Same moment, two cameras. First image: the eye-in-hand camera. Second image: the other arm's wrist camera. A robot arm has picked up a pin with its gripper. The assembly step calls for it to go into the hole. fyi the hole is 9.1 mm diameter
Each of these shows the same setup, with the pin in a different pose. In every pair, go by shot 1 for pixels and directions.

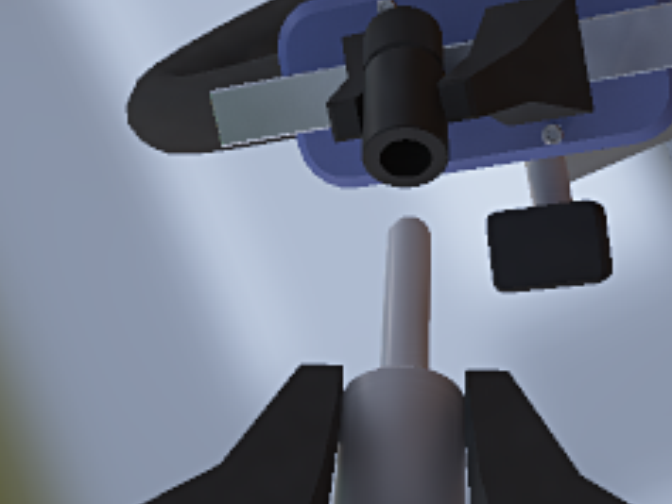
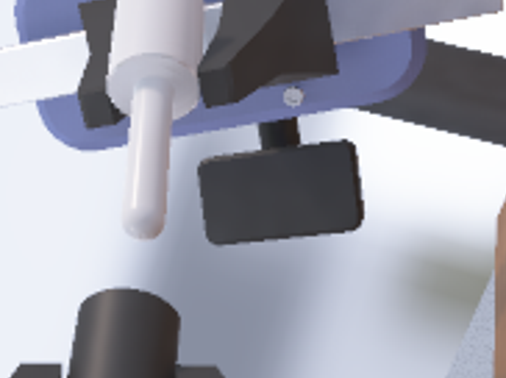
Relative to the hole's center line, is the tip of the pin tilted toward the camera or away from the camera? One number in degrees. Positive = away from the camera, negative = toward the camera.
0
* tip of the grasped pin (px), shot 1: (409, 222)
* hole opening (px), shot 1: (405, 158)
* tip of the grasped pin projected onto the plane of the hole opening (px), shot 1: (408, 160)

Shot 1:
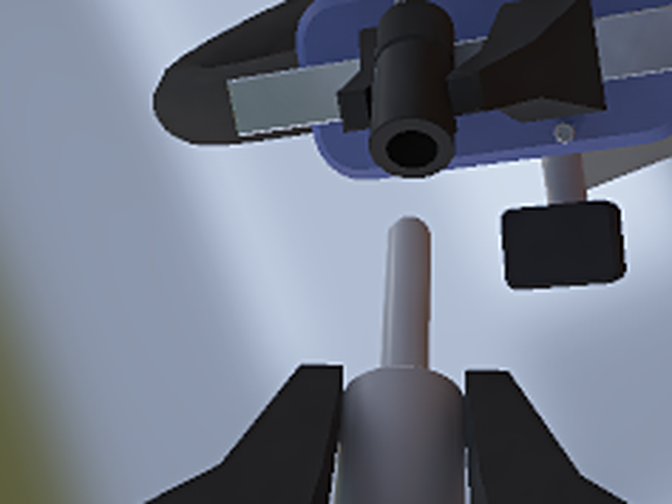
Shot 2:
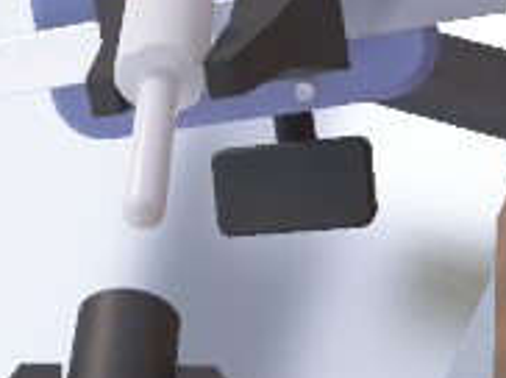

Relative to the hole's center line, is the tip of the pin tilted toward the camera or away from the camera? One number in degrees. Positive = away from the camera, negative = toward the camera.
0
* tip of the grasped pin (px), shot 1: (409, 222)
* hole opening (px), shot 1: (412, 149)
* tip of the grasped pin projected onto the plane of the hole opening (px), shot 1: (412, 149)

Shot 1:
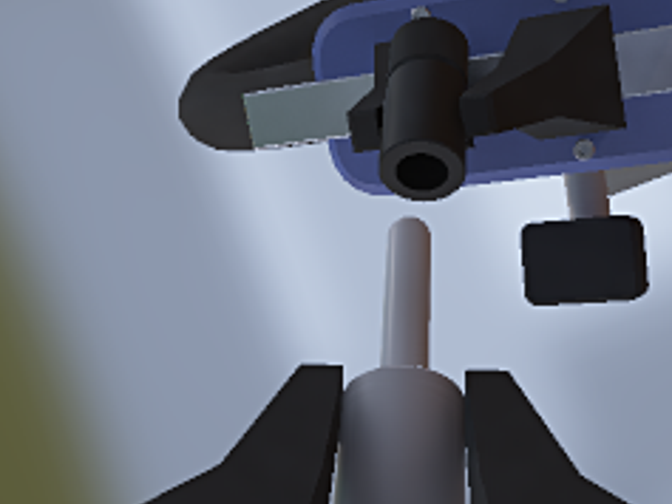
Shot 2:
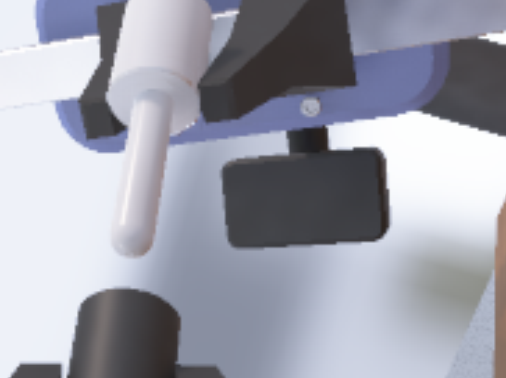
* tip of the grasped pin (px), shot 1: (409, 222)
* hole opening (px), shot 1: (422, 172)
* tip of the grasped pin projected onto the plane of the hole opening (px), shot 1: (413, 172)
